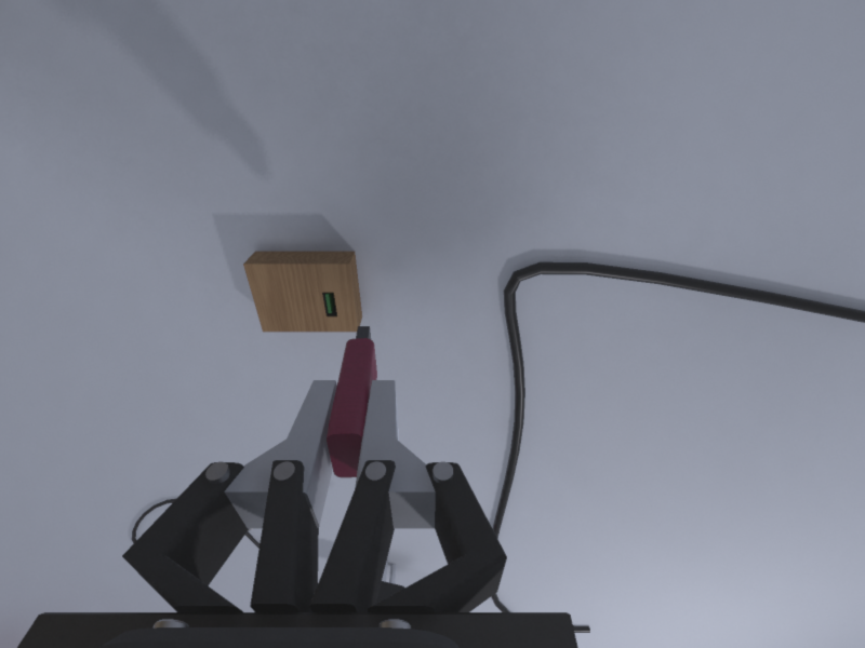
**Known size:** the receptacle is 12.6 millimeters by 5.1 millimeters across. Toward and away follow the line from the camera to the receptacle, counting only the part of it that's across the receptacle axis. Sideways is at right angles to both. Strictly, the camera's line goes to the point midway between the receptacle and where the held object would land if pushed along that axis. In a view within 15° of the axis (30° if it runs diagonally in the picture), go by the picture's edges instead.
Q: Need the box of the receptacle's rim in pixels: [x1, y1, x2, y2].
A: [322, 292, 337, 316]
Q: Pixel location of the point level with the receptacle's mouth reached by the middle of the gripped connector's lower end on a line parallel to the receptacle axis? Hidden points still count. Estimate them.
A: (374, 300)
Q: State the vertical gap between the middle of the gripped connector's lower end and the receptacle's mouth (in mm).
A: 29 mm
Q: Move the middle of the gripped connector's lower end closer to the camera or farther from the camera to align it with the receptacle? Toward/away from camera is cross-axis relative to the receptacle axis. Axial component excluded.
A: farther
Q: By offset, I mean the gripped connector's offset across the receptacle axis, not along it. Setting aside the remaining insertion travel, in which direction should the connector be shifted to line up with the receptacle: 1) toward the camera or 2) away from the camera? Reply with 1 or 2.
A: 2
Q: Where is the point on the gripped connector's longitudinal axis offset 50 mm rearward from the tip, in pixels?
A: (349, 447)
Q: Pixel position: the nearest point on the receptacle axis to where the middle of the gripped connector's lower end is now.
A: (313, 343)
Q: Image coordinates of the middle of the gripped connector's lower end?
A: (365, 339)
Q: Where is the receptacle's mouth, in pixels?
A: (330, 304)
